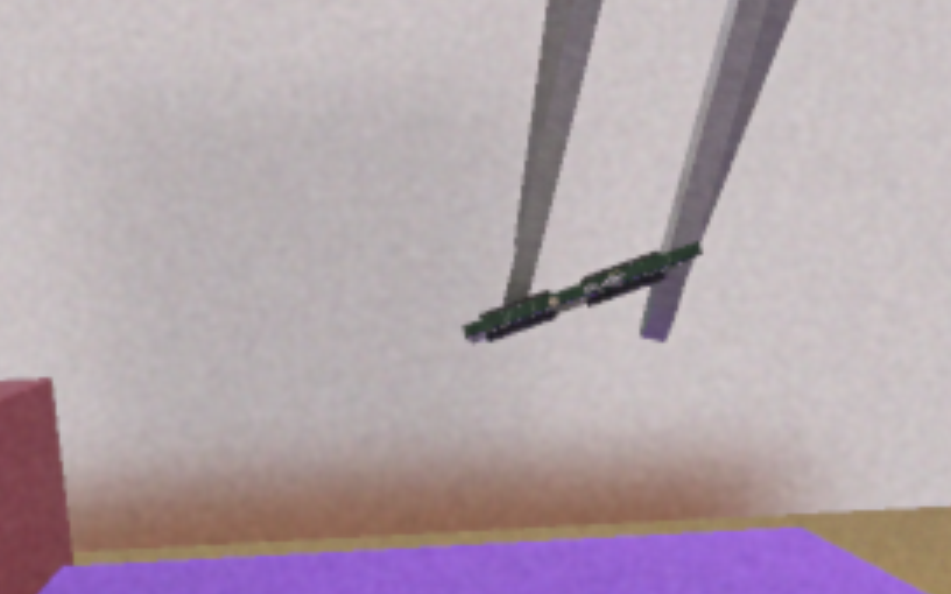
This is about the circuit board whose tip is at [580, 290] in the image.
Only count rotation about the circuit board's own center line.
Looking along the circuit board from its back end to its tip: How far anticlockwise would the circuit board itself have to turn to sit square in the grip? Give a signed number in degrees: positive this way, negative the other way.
31.8
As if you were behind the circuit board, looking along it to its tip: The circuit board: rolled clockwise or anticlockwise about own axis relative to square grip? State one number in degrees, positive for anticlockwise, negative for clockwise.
-31.8
